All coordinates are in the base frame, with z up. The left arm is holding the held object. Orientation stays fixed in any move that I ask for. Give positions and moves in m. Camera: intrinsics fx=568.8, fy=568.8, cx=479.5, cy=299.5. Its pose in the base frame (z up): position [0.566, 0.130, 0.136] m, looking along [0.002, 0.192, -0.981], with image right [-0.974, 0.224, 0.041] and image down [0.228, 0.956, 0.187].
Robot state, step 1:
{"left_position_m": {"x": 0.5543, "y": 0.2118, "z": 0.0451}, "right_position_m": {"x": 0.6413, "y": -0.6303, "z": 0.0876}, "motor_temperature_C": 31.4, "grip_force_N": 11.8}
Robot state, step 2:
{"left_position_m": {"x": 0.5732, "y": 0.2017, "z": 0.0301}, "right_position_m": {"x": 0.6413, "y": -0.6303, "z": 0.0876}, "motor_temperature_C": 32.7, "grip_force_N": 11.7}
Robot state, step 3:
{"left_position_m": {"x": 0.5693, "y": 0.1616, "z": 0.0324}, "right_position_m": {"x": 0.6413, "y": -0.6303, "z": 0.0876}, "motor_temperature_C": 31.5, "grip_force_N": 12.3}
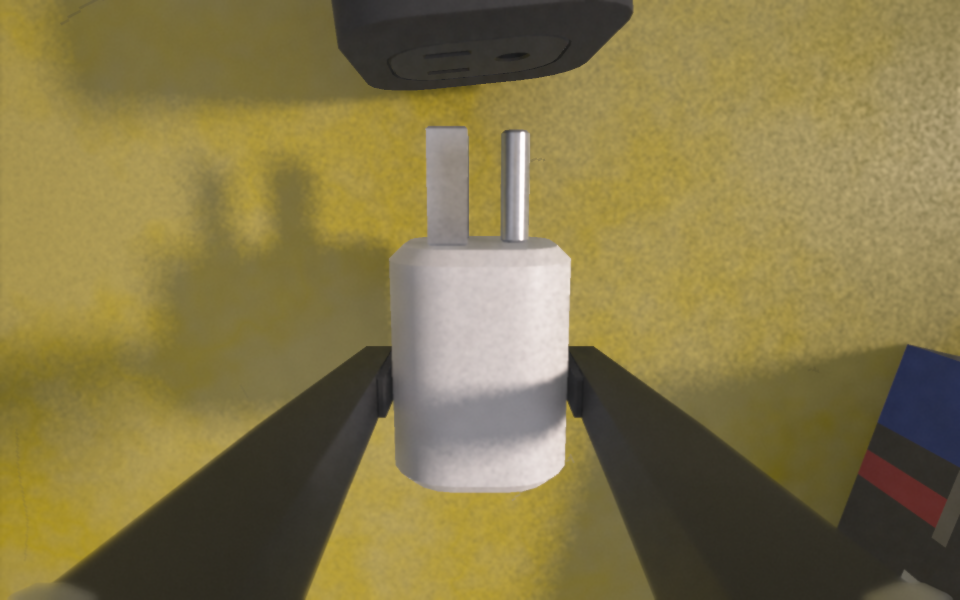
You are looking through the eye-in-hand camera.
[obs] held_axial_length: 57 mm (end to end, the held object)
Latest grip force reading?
12.3 N
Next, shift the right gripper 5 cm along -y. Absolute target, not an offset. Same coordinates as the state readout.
{"x": 0.6413, "y": -0.6803, "z": 0.0876}
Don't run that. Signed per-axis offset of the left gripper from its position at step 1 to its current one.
{"x": 0.0150, "y": -0.0502, "z": -0.0127}
